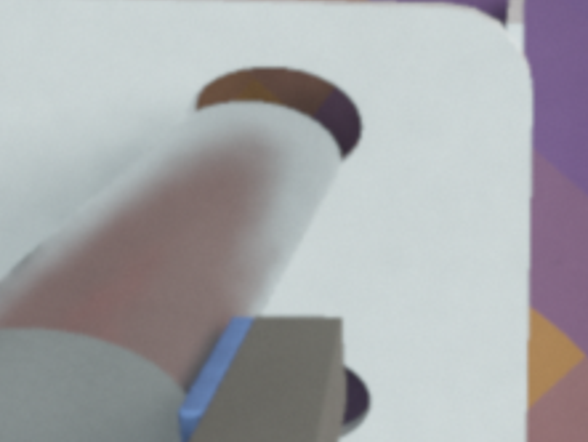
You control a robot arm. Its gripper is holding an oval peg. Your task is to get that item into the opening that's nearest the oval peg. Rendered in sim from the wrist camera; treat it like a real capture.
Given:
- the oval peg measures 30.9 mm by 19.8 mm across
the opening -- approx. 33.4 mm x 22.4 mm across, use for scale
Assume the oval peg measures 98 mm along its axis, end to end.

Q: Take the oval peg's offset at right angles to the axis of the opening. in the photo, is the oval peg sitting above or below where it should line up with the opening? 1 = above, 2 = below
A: 2
